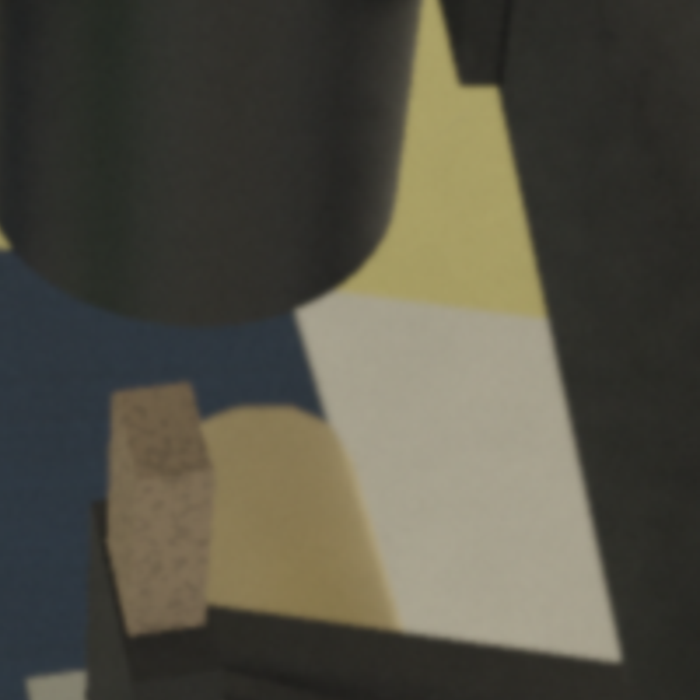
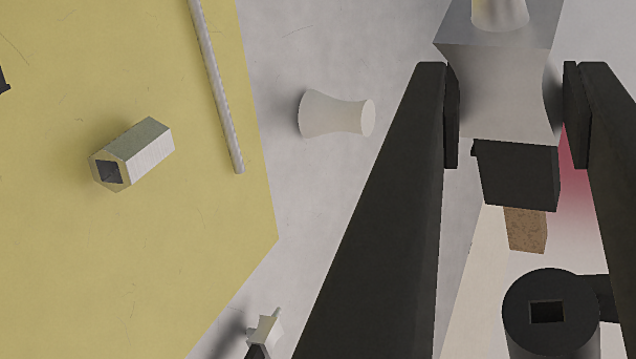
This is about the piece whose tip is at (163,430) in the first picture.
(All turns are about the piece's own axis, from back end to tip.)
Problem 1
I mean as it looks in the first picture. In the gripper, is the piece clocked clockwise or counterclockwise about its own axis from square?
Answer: counterclockwise
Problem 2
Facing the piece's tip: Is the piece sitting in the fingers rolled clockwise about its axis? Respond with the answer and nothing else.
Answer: no
